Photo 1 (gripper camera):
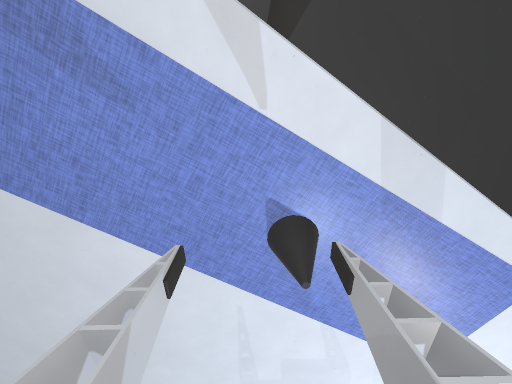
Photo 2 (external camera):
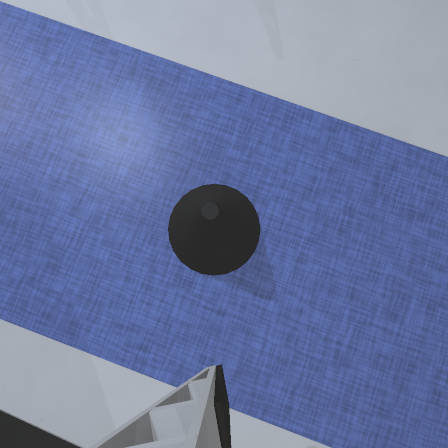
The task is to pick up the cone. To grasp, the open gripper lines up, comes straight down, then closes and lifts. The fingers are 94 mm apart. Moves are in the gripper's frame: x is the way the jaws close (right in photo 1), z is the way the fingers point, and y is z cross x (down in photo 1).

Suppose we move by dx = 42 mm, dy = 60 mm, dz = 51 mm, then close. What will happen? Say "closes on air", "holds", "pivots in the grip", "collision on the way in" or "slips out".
holds
